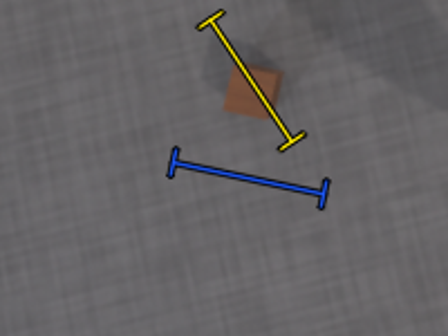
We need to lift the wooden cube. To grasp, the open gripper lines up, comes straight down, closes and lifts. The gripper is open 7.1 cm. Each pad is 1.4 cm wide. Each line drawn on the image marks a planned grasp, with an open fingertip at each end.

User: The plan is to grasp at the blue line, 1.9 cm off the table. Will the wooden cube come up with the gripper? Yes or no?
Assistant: No
